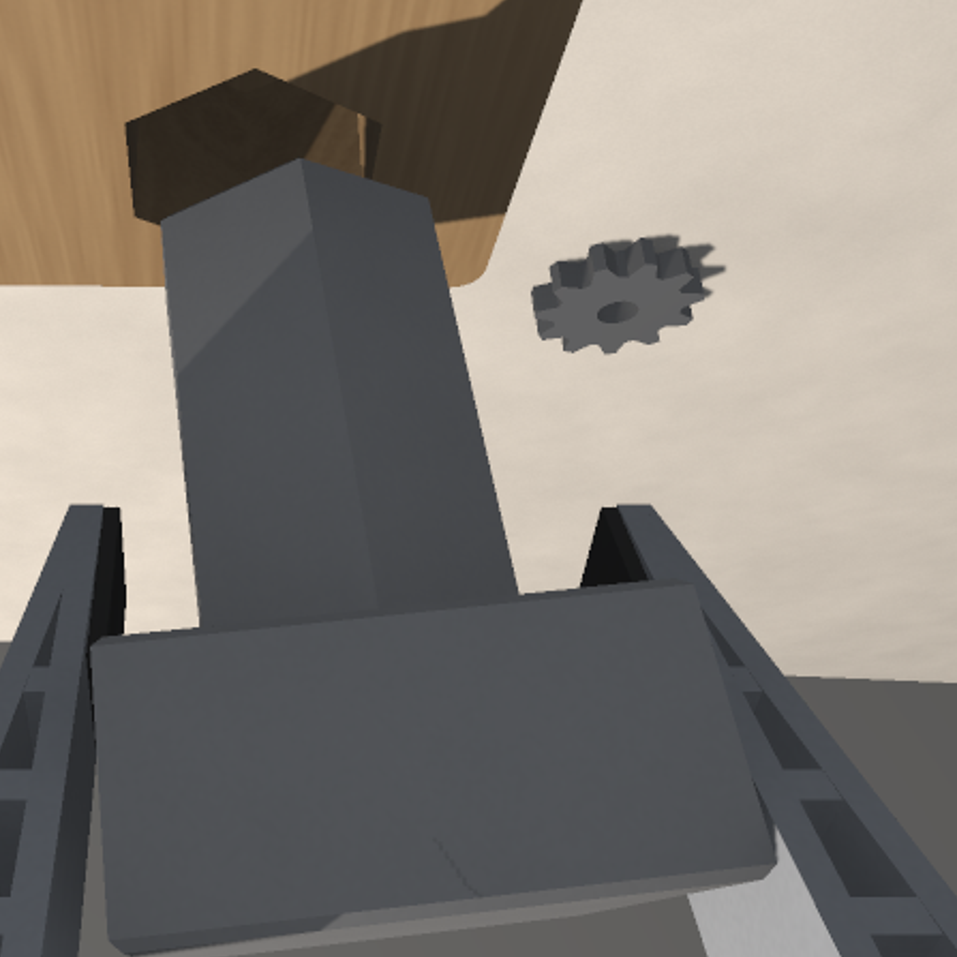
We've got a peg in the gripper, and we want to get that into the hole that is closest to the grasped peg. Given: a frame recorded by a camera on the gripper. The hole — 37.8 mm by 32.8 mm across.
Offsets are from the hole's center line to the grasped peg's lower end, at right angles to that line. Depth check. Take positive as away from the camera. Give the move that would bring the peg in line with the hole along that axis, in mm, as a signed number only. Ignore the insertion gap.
+1.7
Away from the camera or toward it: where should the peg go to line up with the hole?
Away from it
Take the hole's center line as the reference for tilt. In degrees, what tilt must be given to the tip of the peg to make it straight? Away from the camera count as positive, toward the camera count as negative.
+2°
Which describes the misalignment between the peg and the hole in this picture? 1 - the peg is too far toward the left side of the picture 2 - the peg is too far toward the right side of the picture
2
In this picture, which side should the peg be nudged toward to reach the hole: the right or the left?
It should be nudged toward the left.
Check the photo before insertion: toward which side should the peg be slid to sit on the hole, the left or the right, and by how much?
The left, 4.8 mm
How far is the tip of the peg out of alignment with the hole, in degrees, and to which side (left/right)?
6 degrees, left
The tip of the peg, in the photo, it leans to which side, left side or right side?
left
